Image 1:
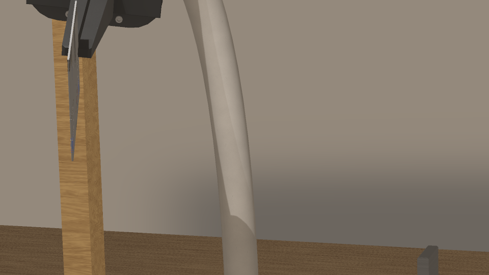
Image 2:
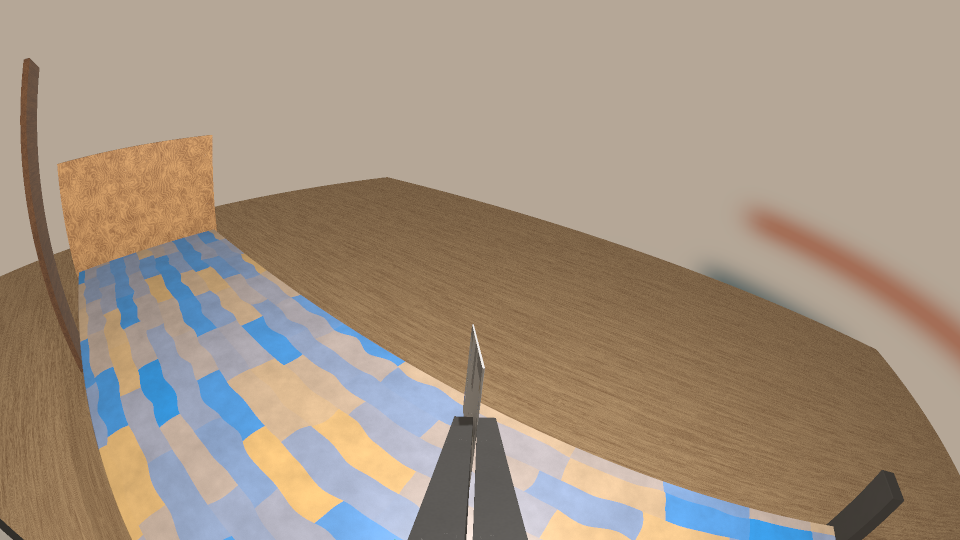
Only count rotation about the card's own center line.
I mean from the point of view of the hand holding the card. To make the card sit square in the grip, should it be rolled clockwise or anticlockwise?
anticlockwise
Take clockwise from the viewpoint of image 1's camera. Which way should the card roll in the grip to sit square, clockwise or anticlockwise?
clockwise
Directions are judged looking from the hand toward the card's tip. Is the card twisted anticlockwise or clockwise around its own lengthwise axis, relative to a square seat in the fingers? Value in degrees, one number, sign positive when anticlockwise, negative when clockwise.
-4
